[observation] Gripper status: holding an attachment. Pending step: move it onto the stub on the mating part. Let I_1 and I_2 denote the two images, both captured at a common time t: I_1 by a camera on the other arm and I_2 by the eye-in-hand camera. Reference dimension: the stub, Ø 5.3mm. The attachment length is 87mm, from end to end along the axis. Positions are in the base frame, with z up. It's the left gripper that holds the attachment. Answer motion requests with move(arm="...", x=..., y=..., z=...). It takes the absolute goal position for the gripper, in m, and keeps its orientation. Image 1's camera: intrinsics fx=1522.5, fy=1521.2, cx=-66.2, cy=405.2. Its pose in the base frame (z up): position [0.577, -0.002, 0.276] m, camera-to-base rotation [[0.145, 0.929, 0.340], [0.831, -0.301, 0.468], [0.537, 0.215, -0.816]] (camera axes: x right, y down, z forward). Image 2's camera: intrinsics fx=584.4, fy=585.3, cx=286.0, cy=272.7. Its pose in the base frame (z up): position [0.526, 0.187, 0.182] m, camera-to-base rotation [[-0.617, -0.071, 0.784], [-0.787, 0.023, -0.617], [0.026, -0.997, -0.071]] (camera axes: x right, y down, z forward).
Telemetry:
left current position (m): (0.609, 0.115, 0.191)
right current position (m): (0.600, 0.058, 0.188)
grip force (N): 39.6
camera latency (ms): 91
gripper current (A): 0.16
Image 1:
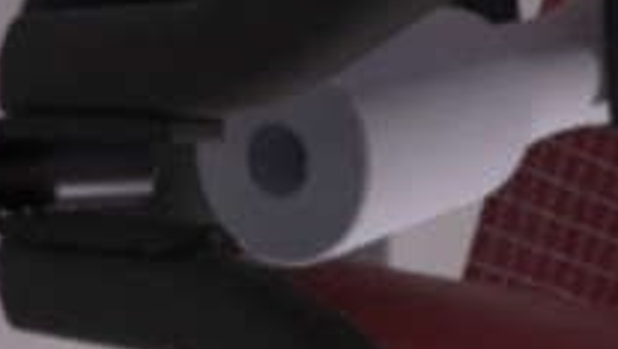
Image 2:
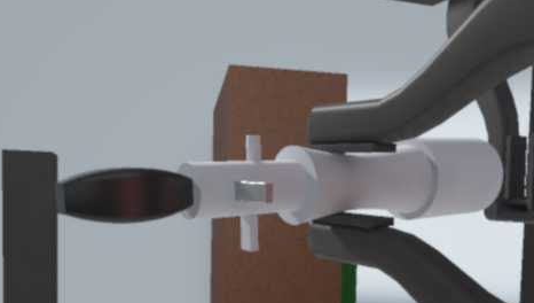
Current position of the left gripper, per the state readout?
(0.609, 0.115, 0.191)
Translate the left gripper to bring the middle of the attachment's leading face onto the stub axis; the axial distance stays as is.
move(arm="left", x=0.610, y=0.115, z=0.184)
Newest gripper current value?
0.16 A
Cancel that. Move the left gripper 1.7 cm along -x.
move(arm="left", x=0.592, y=0.115, z=0.191)
